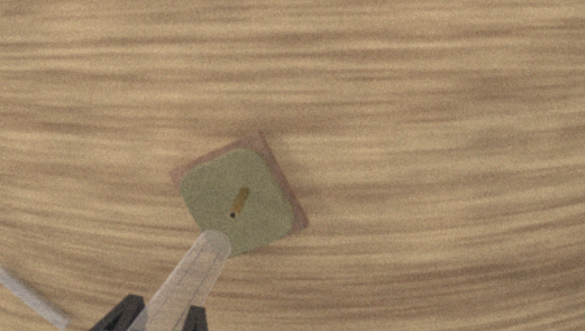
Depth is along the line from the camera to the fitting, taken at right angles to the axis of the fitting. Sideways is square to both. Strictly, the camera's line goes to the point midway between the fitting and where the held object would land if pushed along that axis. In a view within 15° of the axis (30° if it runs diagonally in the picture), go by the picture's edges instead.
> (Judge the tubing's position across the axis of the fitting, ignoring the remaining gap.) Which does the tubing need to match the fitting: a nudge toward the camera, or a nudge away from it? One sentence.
It needs a nudge away from the camera.

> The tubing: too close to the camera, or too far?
Too close

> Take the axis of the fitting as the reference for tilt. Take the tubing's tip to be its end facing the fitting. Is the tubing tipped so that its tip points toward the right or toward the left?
Its tip points toward the right.

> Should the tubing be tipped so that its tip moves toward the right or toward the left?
Its tip should move toward the left.

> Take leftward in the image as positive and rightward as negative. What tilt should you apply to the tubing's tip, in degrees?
3°
